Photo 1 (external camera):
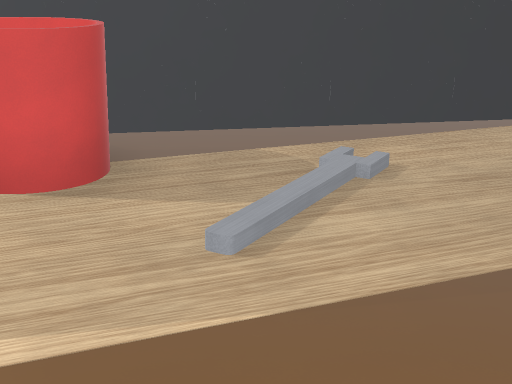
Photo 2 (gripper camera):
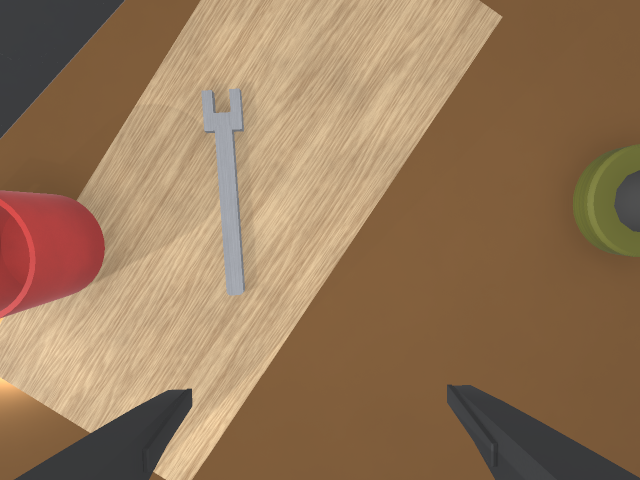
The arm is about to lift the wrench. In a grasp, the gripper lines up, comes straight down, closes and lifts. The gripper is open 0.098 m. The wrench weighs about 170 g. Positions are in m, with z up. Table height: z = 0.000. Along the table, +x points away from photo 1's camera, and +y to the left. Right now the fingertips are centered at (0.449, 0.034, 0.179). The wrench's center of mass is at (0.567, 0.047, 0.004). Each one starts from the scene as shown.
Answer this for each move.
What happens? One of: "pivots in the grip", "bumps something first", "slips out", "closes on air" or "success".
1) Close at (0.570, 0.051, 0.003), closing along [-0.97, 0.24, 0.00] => bumps something first
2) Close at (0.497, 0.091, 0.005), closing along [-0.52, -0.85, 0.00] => success
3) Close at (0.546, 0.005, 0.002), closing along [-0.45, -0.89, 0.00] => bumps something first
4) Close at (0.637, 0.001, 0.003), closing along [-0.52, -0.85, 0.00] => closes on air
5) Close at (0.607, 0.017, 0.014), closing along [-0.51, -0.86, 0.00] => closes on air
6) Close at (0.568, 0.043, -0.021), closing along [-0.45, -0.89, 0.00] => bumps something first
